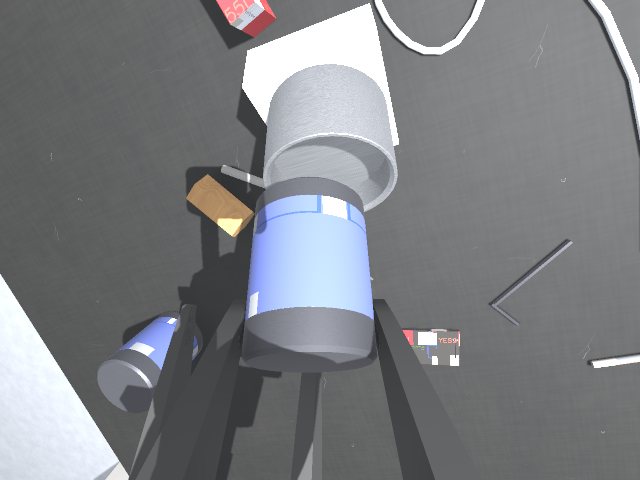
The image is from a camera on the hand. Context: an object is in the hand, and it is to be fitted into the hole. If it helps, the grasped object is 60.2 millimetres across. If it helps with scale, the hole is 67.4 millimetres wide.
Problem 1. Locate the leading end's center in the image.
(309, 208)

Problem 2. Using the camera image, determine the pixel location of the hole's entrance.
(330, 183)

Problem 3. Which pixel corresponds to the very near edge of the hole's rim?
(331, 139)

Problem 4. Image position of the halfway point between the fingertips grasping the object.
(309, 302)

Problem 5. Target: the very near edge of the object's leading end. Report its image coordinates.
(307, 176)

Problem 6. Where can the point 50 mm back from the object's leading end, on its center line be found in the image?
(309, 292)

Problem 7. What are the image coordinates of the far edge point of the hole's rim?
(329, 216)

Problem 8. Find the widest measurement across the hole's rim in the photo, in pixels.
121 px

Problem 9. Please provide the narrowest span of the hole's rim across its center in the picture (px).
76 px

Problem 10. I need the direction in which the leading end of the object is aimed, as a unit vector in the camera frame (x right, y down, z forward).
[-0.01, -0.87, 0.49]

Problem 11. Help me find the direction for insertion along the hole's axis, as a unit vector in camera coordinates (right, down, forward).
[-0.01, -0.87, 0.49]

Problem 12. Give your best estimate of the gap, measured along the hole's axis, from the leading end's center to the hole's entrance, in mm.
11.5 mm

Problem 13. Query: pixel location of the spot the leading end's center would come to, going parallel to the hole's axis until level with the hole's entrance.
(309, 192)

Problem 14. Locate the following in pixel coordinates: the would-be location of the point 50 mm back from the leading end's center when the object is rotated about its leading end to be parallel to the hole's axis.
(309, 292)

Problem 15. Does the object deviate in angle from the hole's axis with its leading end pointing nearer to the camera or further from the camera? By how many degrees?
0°

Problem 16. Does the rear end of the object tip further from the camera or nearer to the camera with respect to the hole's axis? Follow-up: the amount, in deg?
0°

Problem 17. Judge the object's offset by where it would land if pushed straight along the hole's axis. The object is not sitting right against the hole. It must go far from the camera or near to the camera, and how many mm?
Near to the camera, by 7.7 mm.

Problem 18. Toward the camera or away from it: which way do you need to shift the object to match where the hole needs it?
Toward

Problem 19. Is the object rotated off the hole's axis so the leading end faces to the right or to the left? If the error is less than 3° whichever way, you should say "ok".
ok

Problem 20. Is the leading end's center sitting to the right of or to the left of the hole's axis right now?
Left

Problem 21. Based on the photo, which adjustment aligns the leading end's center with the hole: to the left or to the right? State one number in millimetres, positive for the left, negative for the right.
-11.6
